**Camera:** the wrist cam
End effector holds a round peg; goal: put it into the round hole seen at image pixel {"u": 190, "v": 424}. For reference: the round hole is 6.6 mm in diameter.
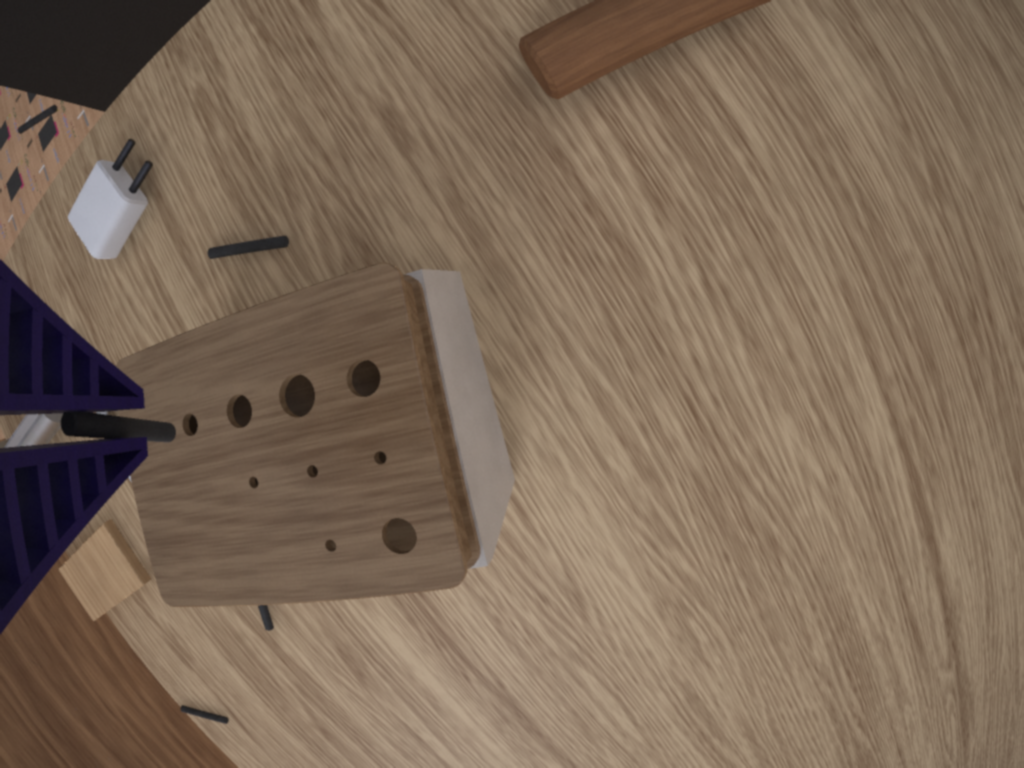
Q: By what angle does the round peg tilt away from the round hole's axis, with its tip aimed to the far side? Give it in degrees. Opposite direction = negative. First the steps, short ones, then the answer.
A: If it were straight, the round peg would be seen about 46° from end-on
It's seen about 31° from end-on
Its tail end leans 46 - 31 = 15° to the near side, so its tip points to the far side
So: 15

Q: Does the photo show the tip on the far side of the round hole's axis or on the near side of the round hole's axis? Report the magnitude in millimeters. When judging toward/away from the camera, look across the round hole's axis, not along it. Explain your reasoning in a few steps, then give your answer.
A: Tip at (168, 432), round hole at (190, 424)
Gap along the axis ≈ 19.9 mm
Pushed straight in, it lands at (217, 428)
Its miss has a component of 27.0 px to the near side
Scale that way ≈ 2.47 px/mm
Offset = 27.0 / 2.47 = 10.9 mm
So: Near side, 10.9 mm

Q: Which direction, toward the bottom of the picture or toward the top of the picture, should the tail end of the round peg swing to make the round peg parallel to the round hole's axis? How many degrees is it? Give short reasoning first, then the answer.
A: Tip at (168, 432)
30 mm back along its center line: (98, 425)
If it were straight, that would be at (76, 440)
The difference has a component of 13.0 px toward the top of the picture
At about 4.91 px/mm, that's 13.0 / 4.91 = 2.6 mm
Its tail end leans asin(2.6 / 30) = 5° that way, so its tip points toward the bottom of the picture
So: Down, 5 deg

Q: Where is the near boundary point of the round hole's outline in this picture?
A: (197, 424)
